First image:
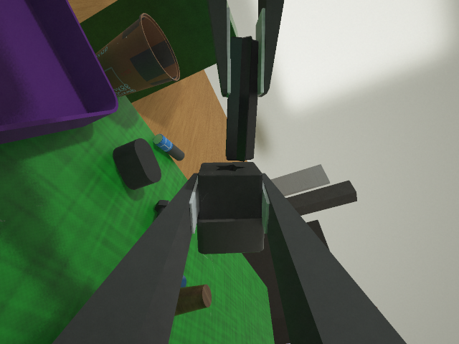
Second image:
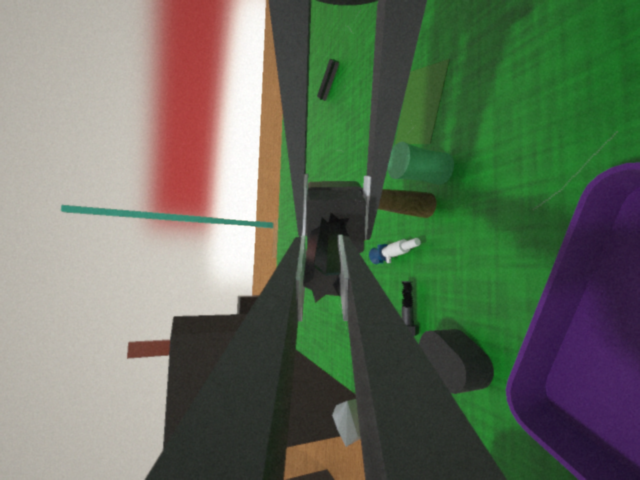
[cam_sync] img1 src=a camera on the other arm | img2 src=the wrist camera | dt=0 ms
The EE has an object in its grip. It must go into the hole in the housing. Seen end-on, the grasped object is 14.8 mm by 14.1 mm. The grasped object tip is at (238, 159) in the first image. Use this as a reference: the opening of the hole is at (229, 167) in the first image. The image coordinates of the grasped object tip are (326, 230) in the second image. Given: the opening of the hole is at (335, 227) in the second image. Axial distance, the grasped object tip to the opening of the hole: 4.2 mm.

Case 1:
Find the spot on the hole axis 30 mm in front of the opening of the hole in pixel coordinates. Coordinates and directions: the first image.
(228, 105)
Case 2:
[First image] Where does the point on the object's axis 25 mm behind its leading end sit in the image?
(240, 107)
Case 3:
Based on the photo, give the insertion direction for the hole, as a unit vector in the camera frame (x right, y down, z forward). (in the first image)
[0.01, 0.97, 0.24]
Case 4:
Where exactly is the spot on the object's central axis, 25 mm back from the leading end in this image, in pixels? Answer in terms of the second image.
(324, 250)
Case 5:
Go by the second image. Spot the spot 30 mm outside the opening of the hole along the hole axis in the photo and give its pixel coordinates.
(339, 251)
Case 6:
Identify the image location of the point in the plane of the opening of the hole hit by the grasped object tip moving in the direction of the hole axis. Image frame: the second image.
(326, 227)
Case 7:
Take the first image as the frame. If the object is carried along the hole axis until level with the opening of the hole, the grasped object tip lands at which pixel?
(238, 167)
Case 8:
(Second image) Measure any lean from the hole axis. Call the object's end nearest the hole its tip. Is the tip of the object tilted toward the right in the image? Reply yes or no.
yes
